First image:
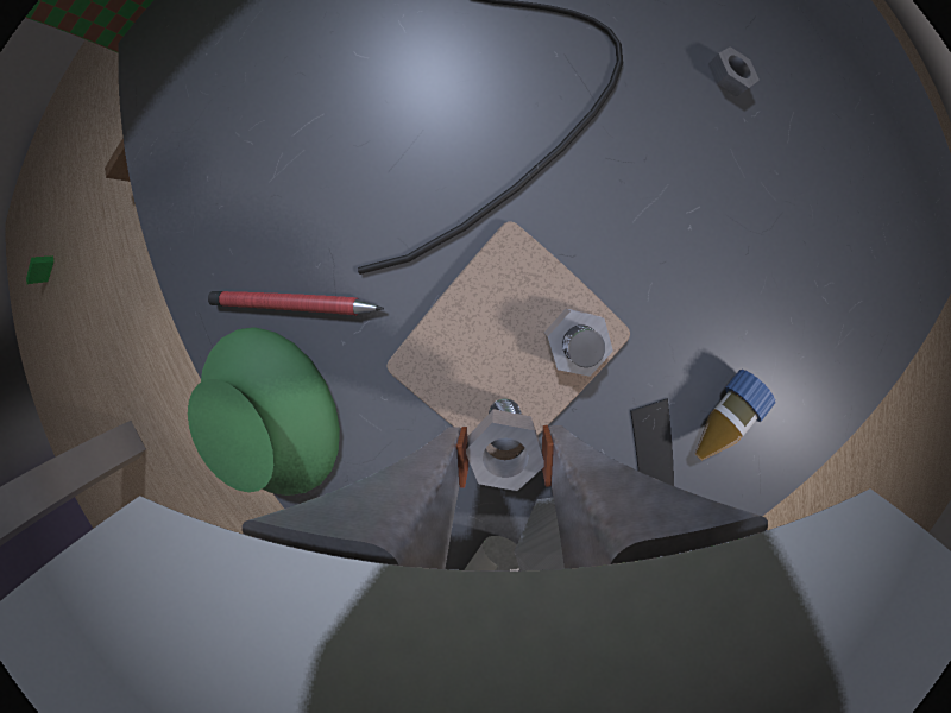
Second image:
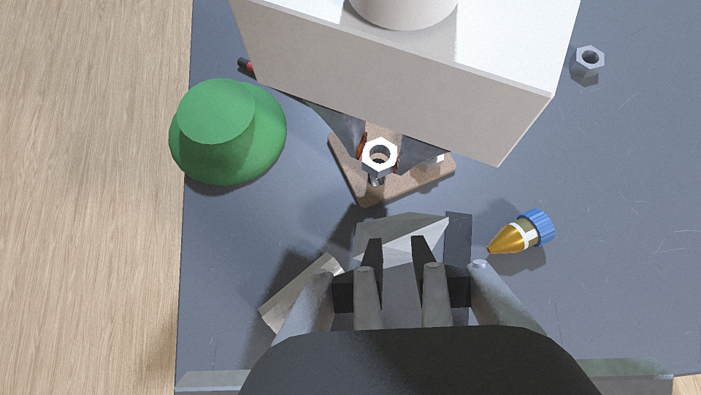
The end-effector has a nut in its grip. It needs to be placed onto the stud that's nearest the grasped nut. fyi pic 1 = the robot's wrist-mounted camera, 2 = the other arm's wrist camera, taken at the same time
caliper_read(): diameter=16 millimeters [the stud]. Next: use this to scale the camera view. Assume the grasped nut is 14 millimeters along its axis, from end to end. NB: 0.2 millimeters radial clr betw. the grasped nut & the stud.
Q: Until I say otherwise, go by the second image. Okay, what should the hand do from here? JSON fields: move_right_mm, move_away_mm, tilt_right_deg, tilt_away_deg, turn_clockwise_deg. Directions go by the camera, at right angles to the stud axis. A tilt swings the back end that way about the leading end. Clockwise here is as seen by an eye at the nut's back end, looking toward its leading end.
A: {"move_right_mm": 0.0, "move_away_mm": -0.1, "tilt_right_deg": 0, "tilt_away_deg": 0, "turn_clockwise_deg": 0}
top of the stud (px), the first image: (505, 434)
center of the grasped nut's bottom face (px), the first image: (505, 442)
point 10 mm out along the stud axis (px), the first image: (505, 445)
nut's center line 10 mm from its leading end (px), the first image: (505, 453)
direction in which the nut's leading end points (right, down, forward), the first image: [0.07, -0.20, 0.98]
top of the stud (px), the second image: (378, 166)
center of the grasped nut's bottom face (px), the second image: (378, 162)
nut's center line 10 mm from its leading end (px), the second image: (379, 156)
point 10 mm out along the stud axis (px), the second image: (378, 160)
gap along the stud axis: 7.6 mm
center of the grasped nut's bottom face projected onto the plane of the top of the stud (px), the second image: (378, 166)
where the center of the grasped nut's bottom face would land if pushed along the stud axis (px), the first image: (505, 434)
